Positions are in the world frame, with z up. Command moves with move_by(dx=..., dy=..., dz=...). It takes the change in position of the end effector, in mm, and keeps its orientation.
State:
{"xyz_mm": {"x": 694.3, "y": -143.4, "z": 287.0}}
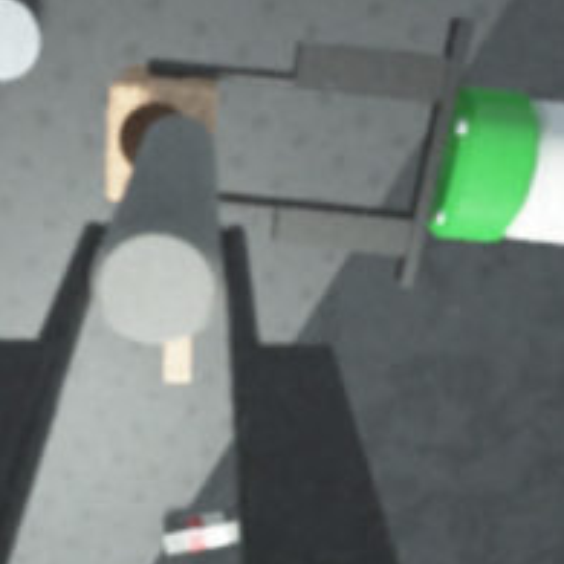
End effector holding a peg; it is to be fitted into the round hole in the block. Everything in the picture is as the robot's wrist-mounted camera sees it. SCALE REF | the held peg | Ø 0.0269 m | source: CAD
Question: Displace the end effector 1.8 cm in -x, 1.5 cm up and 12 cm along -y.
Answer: move_by(dx=-18.0, dy=-120.0, dz=15.0)
